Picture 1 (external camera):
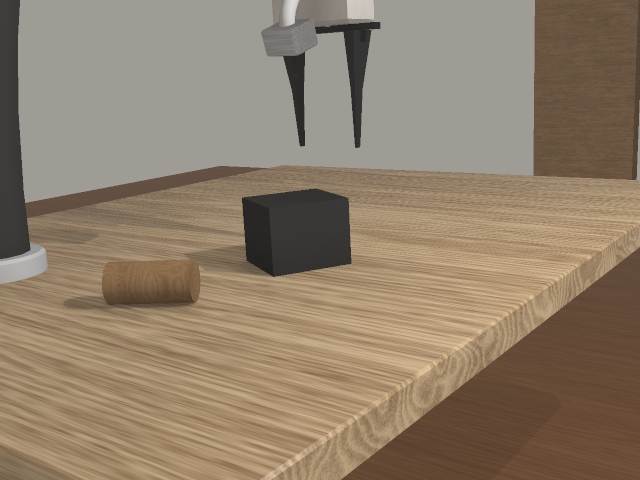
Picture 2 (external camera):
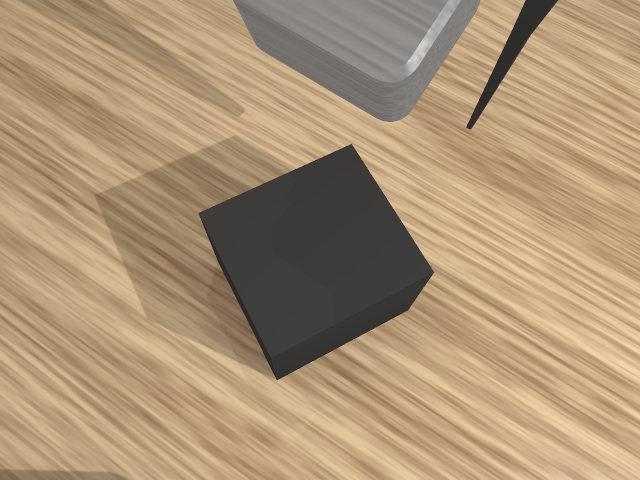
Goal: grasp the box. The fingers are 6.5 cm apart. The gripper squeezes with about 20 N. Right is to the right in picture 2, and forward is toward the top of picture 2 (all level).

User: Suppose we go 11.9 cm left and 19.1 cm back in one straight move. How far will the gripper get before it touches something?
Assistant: All the way
